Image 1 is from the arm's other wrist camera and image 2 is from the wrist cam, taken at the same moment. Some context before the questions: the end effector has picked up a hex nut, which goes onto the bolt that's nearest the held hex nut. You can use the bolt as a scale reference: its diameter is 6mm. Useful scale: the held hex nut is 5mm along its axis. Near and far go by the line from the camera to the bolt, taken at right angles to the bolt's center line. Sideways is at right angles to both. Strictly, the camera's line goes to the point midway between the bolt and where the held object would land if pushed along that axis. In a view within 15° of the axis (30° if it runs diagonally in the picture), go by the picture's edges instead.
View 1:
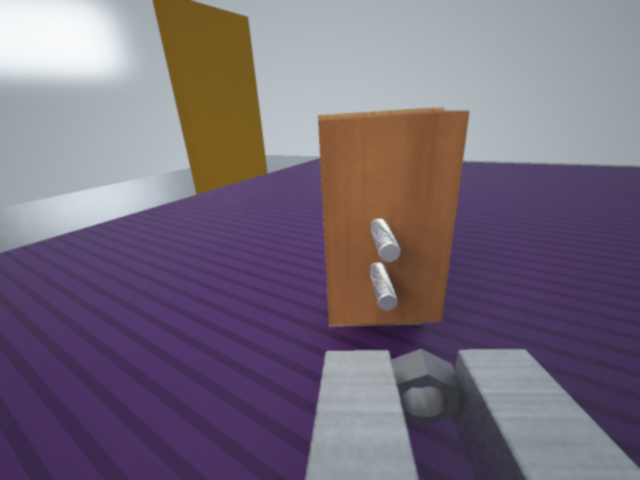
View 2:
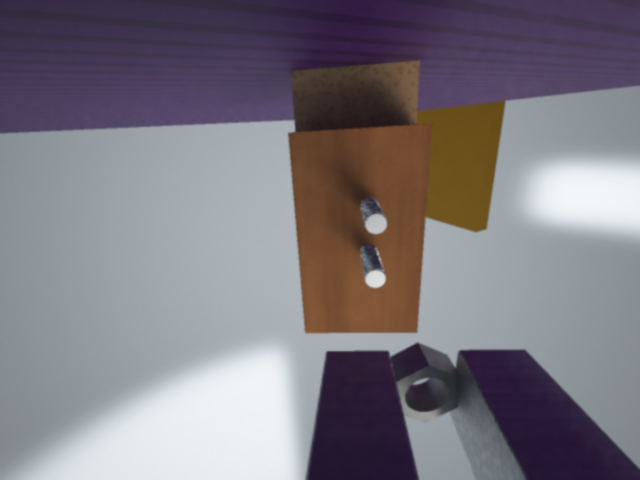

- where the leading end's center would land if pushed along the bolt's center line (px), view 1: (381, 264)
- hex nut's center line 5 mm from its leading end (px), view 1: (424, 401)
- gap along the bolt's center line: 37.2 mm
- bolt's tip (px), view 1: (389, 252)
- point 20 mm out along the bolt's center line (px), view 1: (407, 295)
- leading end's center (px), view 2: (415, 369)
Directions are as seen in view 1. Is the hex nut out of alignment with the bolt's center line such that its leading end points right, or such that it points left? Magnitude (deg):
5 degrees right
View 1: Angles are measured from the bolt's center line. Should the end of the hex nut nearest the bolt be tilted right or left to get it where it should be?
left
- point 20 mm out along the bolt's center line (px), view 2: (386, 322)
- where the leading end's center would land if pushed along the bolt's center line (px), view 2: (383, 267)
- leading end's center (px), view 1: (418, 373)
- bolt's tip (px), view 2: (375, 279)
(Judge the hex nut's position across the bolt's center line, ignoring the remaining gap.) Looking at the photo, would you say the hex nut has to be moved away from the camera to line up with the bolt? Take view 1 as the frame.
No
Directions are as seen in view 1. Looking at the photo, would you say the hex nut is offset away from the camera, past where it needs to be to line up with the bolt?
Yes
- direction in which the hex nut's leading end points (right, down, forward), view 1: [0.14, -0.40, 0.90]
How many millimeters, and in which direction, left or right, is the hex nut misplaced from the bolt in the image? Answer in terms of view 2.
2.9 mm, right
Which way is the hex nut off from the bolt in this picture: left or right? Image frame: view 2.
right
